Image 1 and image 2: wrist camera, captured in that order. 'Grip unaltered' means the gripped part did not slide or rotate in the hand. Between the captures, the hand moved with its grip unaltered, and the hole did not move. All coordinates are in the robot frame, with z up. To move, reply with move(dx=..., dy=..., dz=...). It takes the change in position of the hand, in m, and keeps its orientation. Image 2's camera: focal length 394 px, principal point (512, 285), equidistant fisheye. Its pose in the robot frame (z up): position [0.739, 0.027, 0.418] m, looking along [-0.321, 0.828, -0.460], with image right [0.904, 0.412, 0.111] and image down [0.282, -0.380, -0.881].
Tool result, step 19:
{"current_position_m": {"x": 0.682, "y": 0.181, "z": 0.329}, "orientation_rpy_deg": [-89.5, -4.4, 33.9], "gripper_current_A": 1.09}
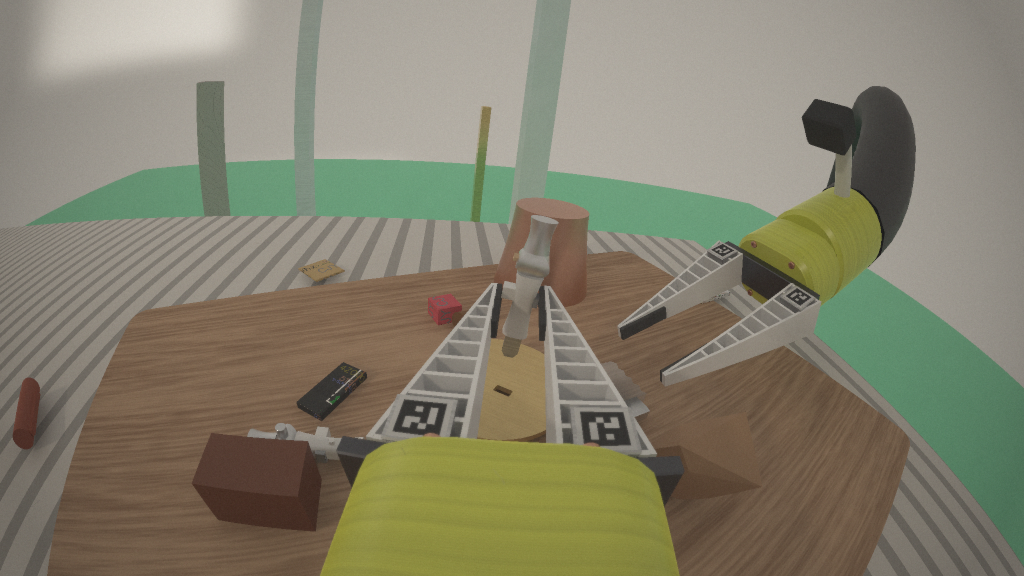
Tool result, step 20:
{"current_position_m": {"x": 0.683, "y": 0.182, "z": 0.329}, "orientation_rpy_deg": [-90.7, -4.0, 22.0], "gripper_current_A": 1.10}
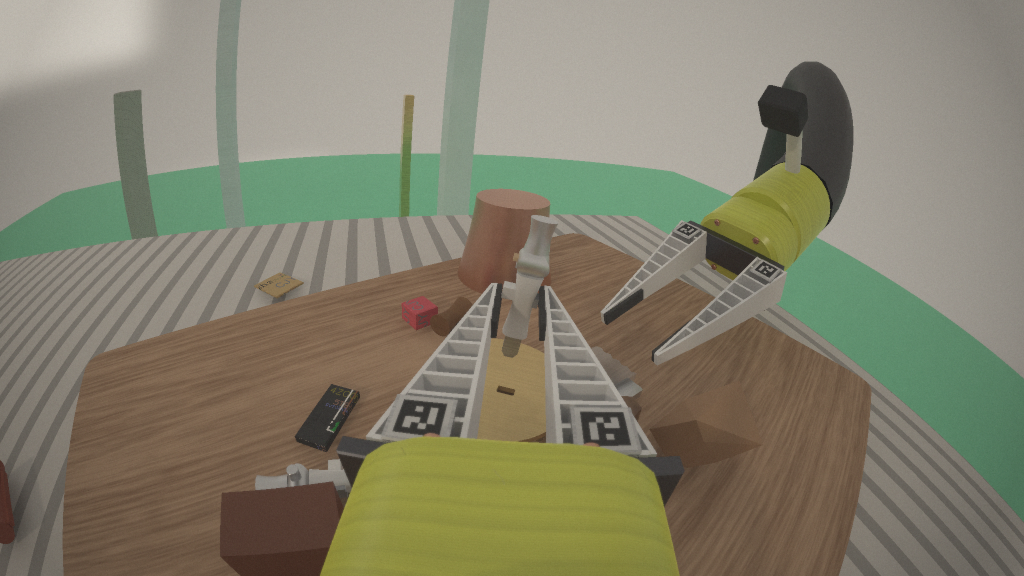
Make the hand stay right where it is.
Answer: move(dx=0.000, dy=0.000, dz=0.000)
